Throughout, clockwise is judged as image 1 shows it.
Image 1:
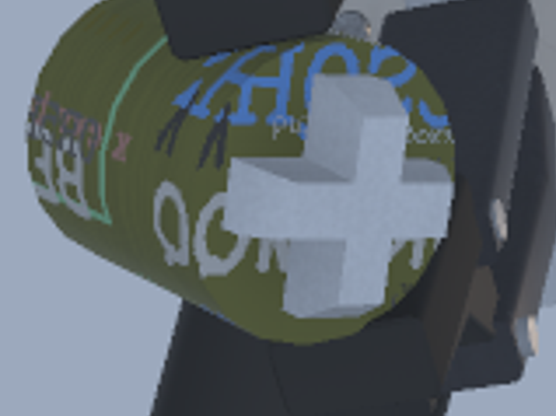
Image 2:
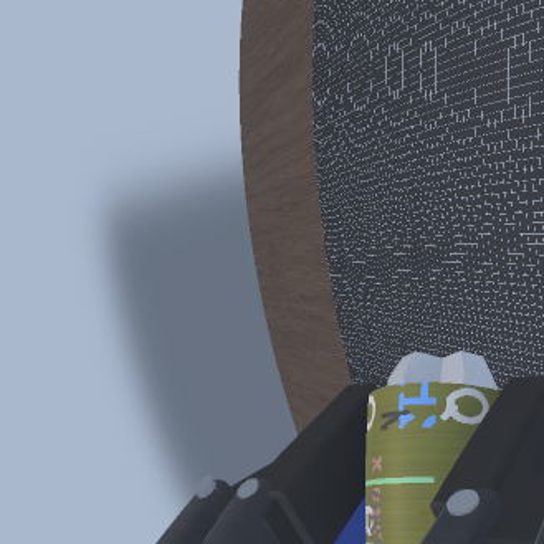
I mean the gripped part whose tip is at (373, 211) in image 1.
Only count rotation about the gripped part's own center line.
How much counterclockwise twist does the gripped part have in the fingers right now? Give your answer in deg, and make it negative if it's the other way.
-26
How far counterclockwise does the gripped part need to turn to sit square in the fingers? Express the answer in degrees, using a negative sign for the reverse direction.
26
